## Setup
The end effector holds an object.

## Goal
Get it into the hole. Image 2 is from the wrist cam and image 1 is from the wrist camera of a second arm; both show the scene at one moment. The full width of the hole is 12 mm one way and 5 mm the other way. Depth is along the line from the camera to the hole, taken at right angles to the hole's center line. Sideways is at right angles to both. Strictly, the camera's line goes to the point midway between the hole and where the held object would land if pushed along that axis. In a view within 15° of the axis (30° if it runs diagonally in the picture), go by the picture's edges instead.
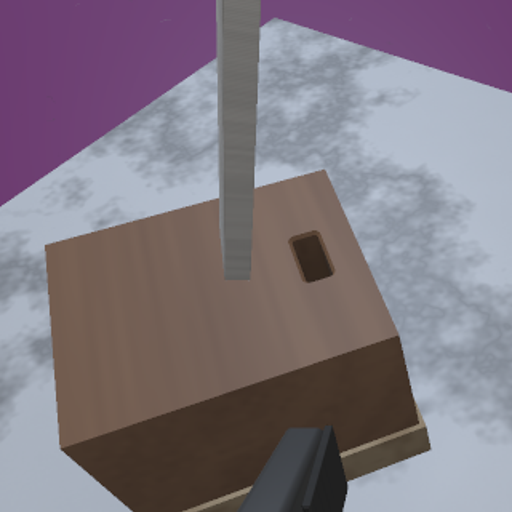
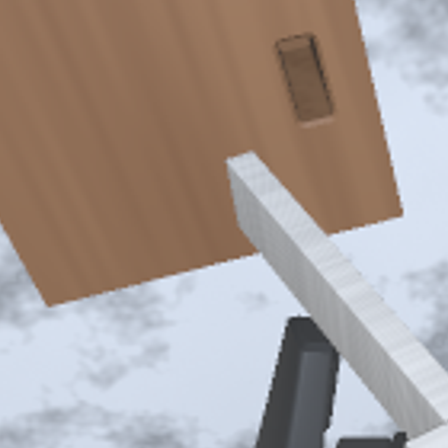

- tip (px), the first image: (234,256)
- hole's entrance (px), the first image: (311,255)
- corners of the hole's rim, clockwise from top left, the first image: (290,239), (316,231), (333,273), (306,281)
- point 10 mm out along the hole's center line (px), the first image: (296,214)
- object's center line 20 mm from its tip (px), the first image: (235,158)
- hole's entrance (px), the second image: (306,82)
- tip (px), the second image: (244,188)
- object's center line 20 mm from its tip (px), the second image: (313,271)
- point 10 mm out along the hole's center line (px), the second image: (316,113)
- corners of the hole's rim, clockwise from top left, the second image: (276,44), (313,36), (334,117), (300,125)
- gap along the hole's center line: 11.3 mm
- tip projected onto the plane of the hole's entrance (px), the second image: (238,149)
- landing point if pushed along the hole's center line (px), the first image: (256,302)

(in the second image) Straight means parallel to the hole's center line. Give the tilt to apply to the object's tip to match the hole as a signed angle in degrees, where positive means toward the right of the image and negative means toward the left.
+18°

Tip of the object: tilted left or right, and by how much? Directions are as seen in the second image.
Left by 18°

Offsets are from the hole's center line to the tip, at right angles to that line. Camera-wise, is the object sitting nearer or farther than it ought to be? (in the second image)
farther

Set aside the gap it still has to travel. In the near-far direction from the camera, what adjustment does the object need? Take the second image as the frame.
Move it nearer the camera.

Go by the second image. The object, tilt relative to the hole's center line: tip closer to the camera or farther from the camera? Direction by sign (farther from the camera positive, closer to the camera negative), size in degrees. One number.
-7

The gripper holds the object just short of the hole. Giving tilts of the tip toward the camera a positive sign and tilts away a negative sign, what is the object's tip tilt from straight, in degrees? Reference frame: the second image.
+7°

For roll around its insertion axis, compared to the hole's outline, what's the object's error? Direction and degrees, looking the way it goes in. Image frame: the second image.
Clockwise 7°
